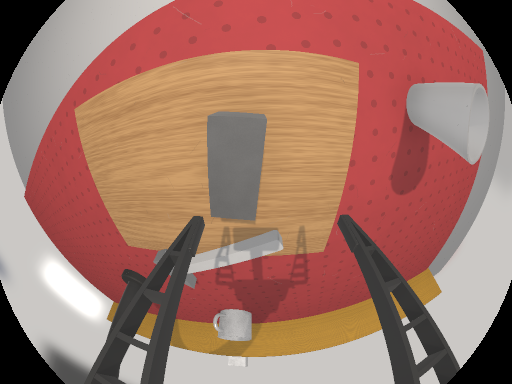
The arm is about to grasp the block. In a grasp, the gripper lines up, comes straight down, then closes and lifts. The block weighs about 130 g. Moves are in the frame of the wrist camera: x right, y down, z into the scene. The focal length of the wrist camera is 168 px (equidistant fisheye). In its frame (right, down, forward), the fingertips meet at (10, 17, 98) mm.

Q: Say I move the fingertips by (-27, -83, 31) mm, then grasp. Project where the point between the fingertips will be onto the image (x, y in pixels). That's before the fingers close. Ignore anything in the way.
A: (235, 113)

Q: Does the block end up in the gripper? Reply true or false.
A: true

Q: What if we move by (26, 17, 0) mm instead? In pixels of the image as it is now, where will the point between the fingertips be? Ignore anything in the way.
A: (313, 246)

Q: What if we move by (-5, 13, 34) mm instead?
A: (263, 230)

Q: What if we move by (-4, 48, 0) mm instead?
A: (265, 291)

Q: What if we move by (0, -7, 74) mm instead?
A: (266, 201)
